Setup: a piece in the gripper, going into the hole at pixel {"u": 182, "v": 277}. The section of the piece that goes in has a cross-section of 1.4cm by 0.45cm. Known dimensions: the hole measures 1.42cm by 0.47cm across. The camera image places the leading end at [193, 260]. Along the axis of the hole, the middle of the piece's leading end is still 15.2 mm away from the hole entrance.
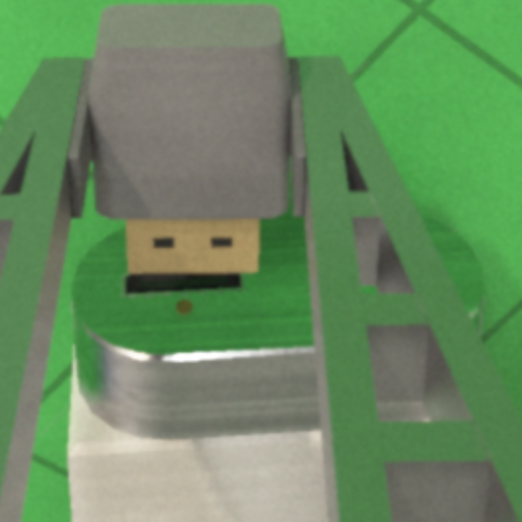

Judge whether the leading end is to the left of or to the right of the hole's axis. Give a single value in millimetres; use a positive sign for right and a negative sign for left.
+1.3
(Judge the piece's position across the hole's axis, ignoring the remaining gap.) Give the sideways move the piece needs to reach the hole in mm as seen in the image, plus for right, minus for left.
-1.3 mm
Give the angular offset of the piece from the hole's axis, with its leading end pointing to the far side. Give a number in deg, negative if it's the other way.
0
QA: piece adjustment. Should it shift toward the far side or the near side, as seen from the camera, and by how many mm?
Far side, 14.3 mm
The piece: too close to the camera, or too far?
Too close
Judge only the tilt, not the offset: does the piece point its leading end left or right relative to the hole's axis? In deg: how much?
0 degrees
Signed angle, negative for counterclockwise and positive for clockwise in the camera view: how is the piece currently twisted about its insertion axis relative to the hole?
4°
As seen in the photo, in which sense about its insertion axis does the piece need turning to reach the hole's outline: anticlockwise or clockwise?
anticlockwise
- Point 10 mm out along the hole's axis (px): [181, 212]
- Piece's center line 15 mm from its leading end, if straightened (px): [192, 146]
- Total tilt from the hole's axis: 0 degrees
